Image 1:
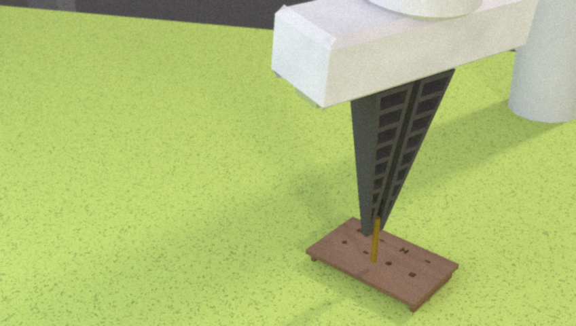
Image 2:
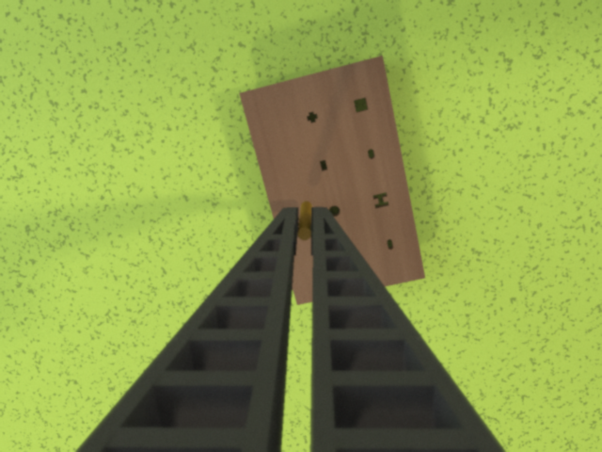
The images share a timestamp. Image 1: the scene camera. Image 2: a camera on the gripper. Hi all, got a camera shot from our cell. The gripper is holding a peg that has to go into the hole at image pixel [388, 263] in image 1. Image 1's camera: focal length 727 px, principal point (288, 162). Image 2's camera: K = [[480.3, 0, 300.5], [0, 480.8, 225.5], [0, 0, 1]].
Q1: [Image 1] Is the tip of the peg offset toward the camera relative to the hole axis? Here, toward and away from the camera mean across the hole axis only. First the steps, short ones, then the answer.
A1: Image 1: leading end at (373, 261), hole at (388, 263)
Image 2: leading end at (306, 206), hole at (334, 211)
Let g be the gap along the axis, d the offset away from image 1's camera, and s the offset to the right in image 1
s ≈ -9.8 mm
In image 1 it looks 0.6 mm out along the axis: 0.8 g + 0.6 d + 0.01 s = 0.6
In image 2 it looks -2.9 mm out along the axis: 0.25 g - 0.62 d + 0.74 s = -2.9
Solving: g = 4.7 mm, d = -5.1 mm
Final answer: yes

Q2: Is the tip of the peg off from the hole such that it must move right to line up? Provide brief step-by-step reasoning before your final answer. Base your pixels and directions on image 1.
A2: Leading end at (373, 261), hole at (388, 263)
Gap along the axis ≈ 4.7 mm
Pushed straight in, it lands at (373, 266)
Its miss has a component of 15.1 px left
Scale that way ≈ 1.55 px/mm
Offset = 15.1 / 1.55 = 9.7 mm
Final answer: yes
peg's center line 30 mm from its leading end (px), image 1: (376, 222)
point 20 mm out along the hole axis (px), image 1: (390, 238)
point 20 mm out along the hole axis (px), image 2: (335, 225)
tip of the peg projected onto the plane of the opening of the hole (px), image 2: (306, 203)

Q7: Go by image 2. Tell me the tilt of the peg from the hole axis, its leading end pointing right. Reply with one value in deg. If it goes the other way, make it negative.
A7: -1

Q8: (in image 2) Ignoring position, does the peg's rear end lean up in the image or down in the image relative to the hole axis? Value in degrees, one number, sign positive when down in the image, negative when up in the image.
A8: 1
